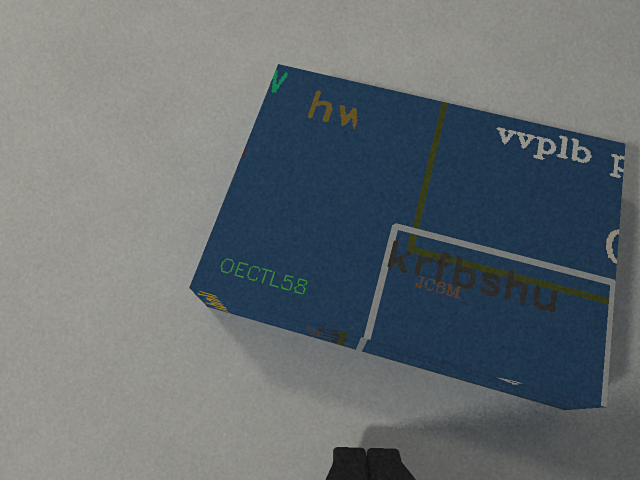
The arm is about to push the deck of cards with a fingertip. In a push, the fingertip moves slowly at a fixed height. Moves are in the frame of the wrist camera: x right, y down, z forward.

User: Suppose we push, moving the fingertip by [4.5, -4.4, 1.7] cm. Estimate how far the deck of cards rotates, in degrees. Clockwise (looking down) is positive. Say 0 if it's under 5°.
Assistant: -34

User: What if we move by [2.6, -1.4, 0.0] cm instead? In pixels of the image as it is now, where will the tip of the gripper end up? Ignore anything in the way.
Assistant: [477, 407]
